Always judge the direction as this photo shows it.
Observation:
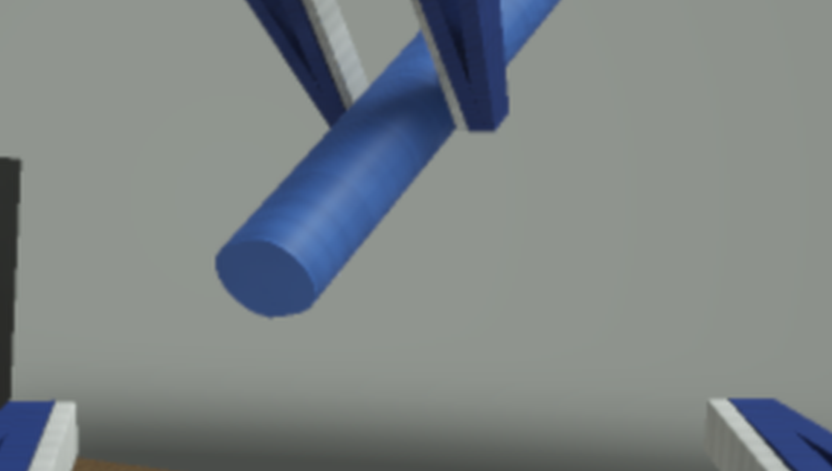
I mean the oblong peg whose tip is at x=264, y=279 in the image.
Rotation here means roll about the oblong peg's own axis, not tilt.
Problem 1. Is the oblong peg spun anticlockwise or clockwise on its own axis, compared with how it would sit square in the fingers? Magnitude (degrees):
anticlockwise, 16°
